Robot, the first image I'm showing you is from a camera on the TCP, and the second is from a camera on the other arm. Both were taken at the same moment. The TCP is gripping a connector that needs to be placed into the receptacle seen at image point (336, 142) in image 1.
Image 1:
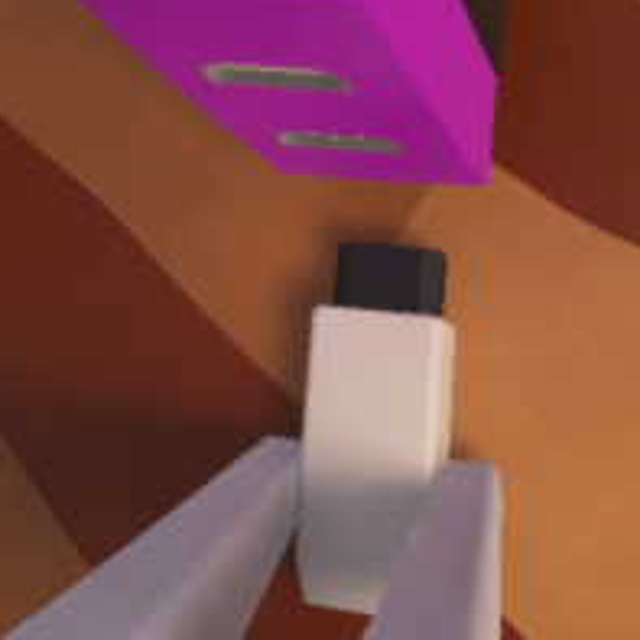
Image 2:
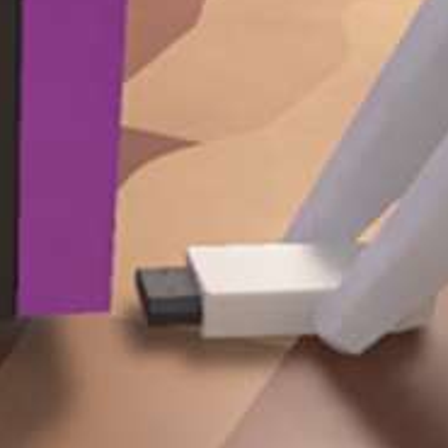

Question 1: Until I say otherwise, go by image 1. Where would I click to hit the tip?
[391, 248]

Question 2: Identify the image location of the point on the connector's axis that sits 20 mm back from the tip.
[379, 399]

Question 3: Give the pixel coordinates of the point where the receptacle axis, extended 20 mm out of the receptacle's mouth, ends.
[315, 317]

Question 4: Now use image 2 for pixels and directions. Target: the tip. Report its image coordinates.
[141, 293]

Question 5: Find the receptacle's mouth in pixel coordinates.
[103, 182]

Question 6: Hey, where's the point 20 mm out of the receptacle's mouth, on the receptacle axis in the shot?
[226, 178]

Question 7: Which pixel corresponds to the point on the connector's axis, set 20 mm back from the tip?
[258, 289]

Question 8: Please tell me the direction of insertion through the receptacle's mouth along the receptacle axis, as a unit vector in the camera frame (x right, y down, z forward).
[-1.00, 0.03, -0.04]

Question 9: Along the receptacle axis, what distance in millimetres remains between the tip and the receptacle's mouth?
7.7 mm

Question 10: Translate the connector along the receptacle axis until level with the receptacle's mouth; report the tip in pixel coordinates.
[96, 295]

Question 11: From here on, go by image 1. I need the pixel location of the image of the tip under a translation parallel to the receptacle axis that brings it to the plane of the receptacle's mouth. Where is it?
[396, 191]

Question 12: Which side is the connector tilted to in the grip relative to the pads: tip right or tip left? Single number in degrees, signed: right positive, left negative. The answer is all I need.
0

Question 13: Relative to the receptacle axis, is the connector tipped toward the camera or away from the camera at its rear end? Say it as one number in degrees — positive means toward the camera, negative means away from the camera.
0

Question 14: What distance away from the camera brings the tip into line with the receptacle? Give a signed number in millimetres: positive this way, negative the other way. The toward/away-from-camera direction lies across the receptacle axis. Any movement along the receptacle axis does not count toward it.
-20.2

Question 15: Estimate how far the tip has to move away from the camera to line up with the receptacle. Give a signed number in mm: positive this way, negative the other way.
-20.2

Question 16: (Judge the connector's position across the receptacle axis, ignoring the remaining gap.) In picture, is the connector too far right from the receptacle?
Yes

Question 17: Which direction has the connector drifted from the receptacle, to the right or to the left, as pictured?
It has drifted to the right.

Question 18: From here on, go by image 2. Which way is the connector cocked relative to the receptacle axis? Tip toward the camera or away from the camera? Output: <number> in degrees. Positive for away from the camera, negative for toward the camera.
0
